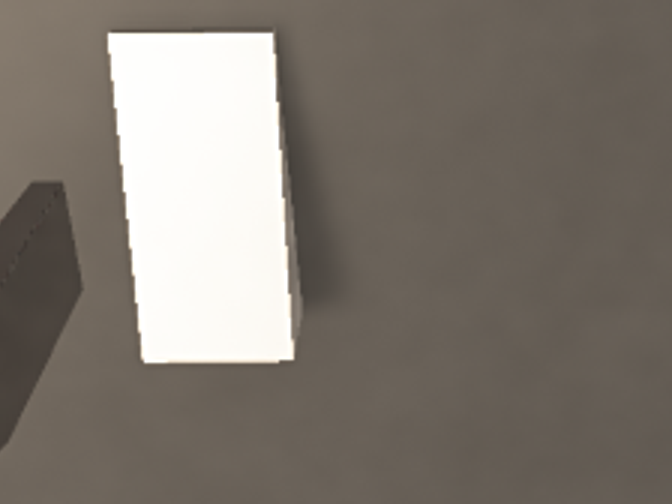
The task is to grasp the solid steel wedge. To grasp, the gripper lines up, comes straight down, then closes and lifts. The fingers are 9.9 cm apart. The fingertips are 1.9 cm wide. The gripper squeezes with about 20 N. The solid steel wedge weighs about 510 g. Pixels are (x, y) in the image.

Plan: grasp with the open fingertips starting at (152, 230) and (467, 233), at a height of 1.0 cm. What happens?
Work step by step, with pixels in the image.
Way in: a finger hits the solid steel wedge at (148, 267).
Answer: A finger hits the solid steel wedge on the way in.
